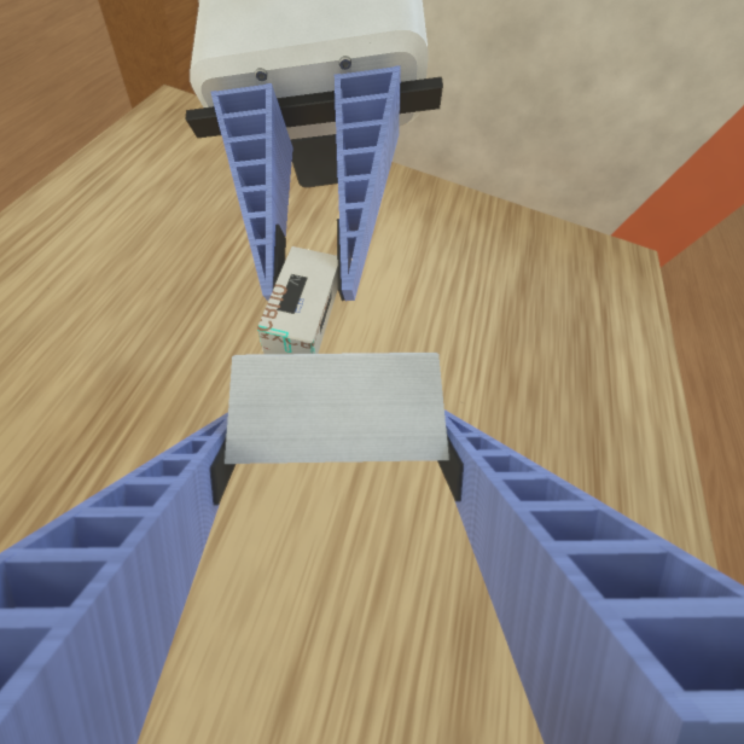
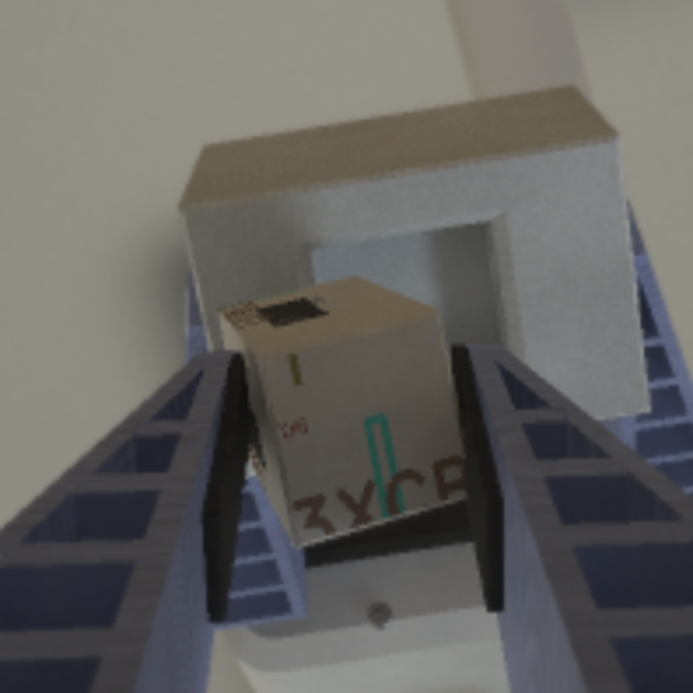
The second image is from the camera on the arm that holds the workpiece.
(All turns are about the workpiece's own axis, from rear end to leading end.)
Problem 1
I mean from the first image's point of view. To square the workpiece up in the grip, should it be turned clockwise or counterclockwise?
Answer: counterclockwise

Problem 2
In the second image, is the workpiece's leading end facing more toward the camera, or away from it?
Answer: away

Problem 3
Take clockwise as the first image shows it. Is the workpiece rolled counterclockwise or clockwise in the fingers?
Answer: clockwise

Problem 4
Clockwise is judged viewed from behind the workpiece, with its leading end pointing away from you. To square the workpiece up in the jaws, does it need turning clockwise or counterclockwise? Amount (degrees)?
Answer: clockwise, 10 deg

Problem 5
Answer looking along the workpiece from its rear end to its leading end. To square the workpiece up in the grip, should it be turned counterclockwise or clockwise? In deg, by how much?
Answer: clockwise, 10 deg
